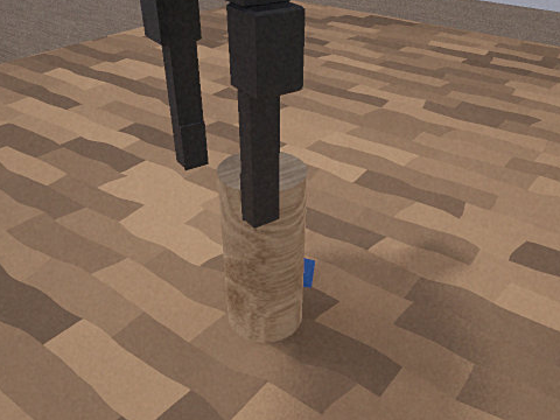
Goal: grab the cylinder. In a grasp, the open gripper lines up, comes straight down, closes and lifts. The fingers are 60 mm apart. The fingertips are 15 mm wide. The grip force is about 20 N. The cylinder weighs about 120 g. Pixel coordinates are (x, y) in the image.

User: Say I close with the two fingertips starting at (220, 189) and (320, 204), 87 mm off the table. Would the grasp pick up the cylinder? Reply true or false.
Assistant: true
